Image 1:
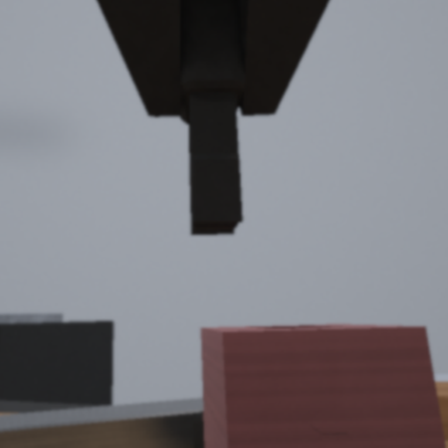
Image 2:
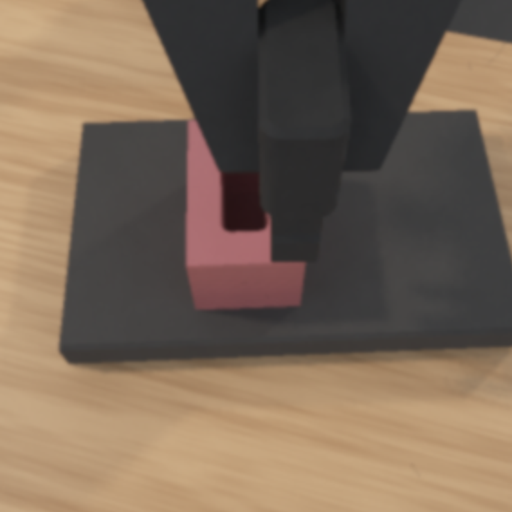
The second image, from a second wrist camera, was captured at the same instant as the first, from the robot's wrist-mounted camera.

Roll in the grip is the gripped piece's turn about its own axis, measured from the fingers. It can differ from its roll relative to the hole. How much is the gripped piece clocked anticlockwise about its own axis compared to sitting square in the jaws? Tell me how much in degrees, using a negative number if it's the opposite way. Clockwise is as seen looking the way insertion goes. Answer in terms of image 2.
0
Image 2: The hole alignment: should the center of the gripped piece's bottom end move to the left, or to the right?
left
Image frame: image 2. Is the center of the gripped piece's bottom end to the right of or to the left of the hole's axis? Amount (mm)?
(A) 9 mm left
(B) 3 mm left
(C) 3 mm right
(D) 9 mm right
D
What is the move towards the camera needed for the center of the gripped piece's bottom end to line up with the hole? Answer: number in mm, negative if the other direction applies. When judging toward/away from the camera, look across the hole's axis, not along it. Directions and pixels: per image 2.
-14
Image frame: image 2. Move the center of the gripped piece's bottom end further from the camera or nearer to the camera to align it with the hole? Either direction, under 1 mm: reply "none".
further
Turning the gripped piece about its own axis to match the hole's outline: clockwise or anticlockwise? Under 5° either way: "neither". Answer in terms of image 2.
neither
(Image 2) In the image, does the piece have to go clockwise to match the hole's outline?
No.
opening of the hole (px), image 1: (292, 327)
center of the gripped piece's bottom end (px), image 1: (215, 228)
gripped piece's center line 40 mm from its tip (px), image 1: (206, 12)
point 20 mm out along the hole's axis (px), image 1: (278, 176)
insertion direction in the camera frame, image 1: [0.02, 0.93, -0.37]
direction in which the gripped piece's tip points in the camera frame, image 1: [0.02, 0.93, -0.37]
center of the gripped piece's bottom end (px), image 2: (292, 217)
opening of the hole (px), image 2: (243, 187)
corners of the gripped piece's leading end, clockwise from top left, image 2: (269, 176), (313, 176), (317, 262), (270, 262)
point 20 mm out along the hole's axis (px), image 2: (241, 130)
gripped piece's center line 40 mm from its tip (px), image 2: (301, 70)
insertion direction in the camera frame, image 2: [0.00, 0.54, 0.84]
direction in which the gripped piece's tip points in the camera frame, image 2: [0.01, 0.54, 0.84]
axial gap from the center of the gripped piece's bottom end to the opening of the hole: 15 mm
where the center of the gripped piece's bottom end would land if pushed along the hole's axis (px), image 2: (289, 254)
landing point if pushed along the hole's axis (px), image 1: (219, 327)
